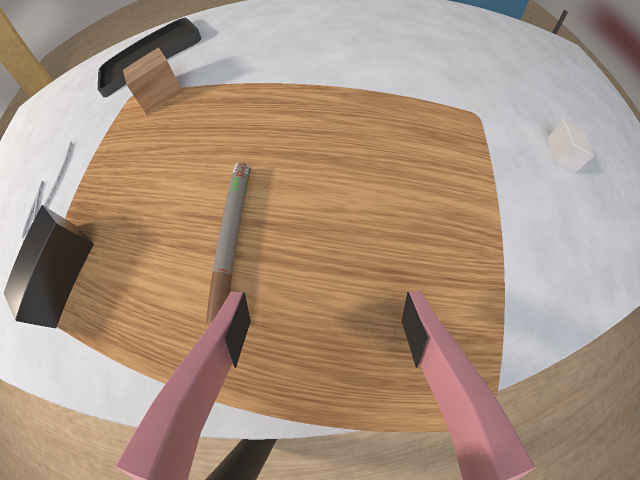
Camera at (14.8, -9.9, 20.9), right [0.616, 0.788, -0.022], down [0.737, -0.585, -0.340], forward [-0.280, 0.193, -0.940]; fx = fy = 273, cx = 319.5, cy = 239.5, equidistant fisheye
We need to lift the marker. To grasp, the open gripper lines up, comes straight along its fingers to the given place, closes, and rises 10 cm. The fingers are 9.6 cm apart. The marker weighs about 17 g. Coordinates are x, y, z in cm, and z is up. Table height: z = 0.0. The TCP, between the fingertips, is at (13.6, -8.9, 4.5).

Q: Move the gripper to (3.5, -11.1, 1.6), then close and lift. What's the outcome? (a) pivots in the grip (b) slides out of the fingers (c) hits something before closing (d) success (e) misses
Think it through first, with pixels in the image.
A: Open fingertips: (176, 228) and (285, 226)
Their height above the table: 1.6 cm
Way in: clear.
The fingers overlap it by 1.2 cm from their tips.
Width at the pads: 1.5 cm
Once gripped, the pads press on it head-on.
Weight: about 17 g
Center of mass: (227, 238)
The pads can hold that.
Answer: d

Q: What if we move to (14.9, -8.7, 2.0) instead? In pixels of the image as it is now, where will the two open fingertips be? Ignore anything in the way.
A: (271, 324) and (408, 322)
